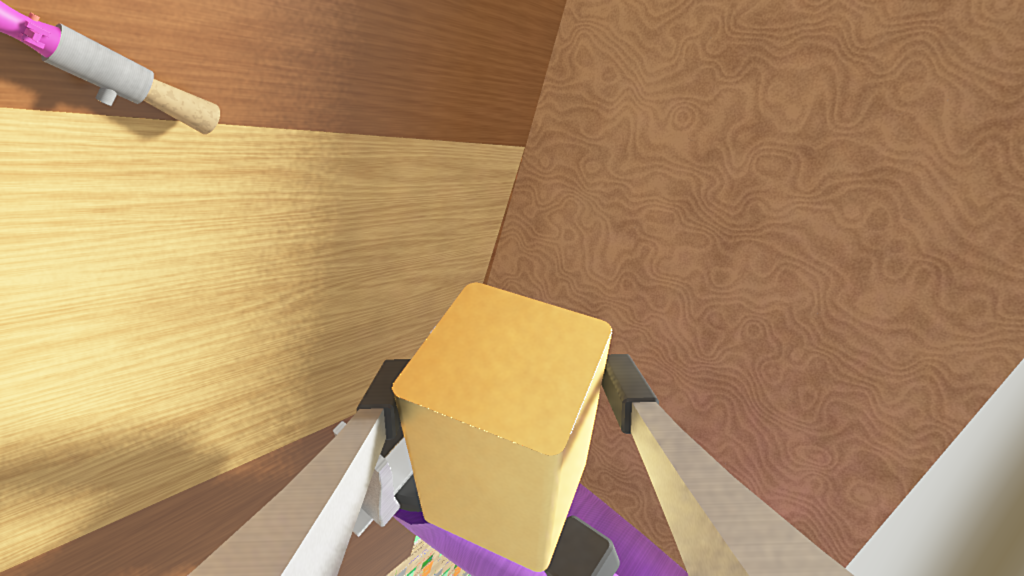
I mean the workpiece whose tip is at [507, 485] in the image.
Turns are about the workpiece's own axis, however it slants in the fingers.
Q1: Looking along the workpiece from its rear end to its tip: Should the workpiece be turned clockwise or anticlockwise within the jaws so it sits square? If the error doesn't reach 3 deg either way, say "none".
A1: anticlockwise

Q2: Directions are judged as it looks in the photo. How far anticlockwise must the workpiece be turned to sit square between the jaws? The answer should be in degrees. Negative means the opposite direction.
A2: 25

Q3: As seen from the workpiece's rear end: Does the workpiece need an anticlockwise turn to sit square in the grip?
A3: yes

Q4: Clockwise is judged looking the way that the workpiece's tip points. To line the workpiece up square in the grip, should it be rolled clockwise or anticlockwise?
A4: anticlockwise
